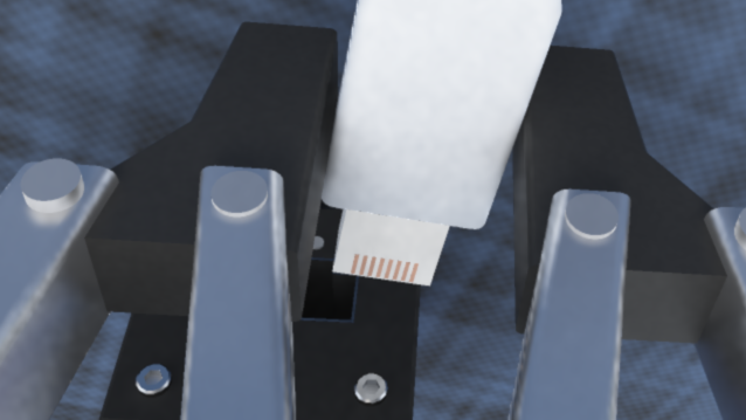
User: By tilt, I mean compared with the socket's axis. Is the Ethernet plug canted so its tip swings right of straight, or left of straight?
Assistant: Left

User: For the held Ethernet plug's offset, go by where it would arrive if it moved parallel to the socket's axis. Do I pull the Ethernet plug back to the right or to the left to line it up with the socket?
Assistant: left

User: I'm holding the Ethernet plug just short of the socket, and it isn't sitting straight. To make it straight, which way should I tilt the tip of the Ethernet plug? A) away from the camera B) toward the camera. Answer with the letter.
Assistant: A

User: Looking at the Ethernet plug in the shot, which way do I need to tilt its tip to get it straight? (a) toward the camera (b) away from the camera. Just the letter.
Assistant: b

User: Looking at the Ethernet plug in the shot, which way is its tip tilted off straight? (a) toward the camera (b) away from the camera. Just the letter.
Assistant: a

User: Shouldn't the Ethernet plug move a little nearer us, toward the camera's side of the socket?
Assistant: No

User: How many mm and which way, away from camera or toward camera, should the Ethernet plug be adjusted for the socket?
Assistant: 6.7 mm away from the camera.

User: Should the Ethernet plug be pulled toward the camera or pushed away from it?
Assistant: pushed
